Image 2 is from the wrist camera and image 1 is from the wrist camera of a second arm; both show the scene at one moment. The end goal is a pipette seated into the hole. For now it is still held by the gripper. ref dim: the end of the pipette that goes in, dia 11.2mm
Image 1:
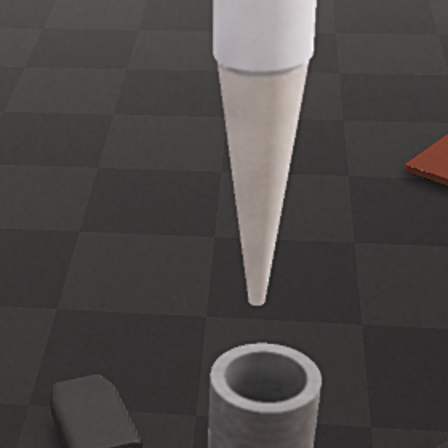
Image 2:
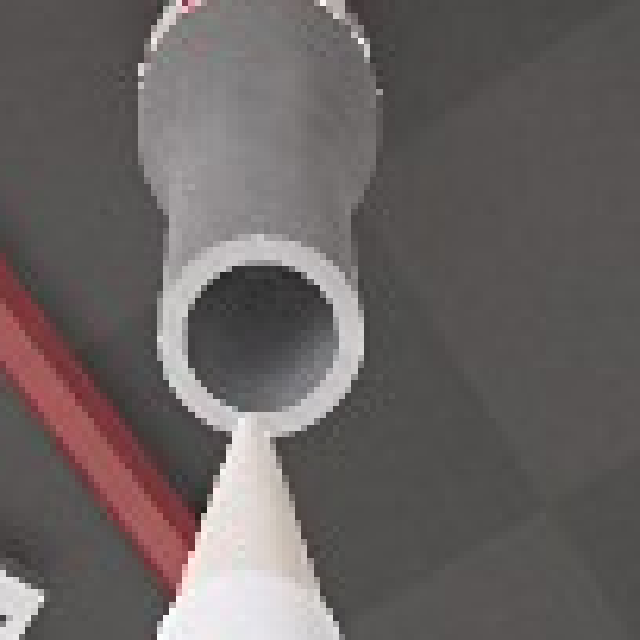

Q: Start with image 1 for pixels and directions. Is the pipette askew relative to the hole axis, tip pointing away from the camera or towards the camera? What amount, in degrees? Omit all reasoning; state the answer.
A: 2 deg towards

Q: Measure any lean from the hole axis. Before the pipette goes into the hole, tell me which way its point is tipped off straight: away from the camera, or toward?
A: Toward

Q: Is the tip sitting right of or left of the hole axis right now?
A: Left

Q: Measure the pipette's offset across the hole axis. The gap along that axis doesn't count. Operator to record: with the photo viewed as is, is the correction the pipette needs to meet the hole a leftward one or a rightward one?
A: Rightward

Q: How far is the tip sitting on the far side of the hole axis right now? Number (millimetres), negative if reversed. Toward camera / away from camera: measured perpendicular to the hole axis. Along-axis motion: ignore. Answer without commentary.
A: 2.2

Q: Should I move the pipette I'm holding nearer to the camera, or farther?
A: I should move it nearer.

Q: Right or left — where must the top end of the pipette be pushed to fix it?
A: It must be pushed to the right.

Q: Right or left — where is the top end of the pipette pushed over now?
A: It is pushed over to the left.
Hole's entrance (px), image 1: [265, 376]
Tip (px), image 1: [256, 301]
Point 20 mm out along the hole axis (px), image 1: [275, 264]
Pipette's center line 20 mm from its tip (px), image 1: [260, 175]
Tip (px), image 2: [251, 427]
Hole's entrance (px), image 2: [260, 338]
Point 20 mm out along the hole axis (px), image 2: [262, 427]
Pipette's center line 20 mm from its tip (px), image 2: [250, 543]
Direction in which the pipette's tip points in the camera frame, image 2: [0.01, -0.55, 0.84]
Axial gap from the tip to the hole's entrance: 12.0 mm
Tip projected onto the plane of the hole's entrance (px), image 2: [251, 374]
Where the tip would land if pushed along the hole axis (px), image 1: [252, 366]
